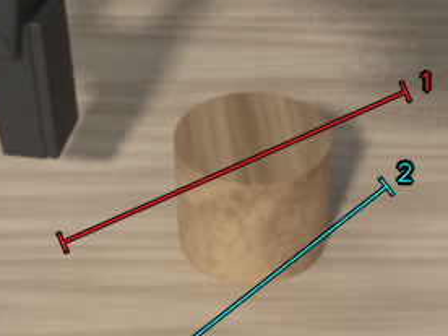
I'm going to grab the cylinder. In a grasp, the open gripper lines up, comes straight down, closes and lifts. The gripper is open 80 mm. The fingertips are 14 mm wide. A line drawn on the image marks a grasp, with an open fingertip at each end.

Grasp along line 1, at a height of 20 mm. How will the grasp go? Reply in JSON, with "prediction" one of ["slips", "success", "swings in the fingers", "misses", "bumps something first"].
{"prediction": "success"}
